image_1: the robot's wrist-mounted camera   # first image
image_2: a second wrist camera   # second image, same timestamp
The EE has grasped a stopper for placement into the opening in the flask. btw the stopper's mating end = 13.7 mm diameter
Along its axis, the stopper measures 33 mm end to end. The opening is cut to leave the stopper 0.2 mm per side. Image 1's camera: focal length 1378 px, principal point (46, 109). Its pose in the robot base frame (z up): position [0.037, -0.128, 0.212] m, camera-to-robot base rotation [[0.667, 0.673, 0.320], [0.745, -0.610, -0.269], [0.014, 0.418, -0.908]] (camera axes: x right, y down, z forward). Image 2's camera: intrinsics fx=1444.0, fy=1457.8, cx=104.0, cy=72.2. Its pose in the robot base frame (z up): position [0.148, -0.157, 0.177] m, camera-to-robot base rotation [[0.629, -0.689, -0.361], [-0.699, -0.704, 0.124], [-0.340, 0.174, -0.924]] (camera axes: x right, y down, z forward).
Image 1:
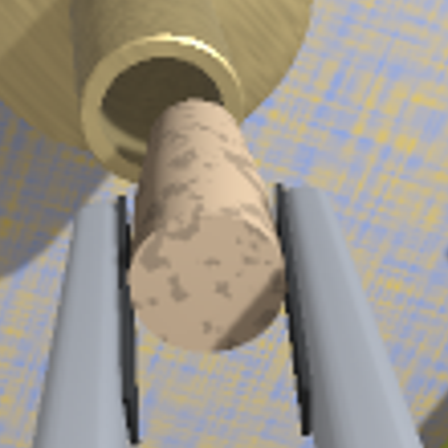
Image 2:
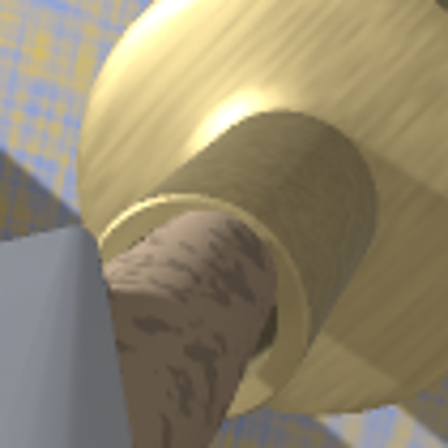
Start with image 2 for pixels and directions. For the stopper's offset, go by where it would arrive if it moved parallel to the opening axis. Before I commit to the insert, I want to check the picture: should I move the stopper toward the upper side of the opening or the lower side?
Move it toward the lower side in the picture.
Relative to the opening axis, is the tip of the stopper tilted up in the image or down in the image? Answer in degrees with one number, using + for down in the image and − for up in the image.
-5
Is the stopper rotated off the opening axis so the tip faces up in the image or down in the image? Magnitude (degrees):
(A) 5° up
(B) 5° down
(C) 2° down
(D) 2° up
A
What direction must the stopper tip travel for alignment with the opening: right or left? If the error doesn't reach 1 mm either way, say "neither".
left
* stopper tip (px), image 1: (195, 143)
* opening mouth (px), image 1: (161, 114)
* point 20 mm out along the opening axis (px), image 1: (179, 197)
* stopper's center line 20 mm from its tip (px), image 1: (202, 221)
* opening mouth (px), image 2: (191, 310)
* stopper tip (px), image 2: (212, 273)
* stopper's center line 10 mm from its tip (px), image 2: (169, 326)
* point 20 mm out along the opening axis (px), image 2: (108, 406)
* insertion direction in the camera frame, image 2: [0.34, -0.17, 0.92]
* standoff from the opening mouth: 2.1 mm
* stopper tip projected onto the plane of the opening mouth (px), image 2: (219, 265)
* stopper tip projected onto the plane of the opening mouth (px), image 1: (193, 135)
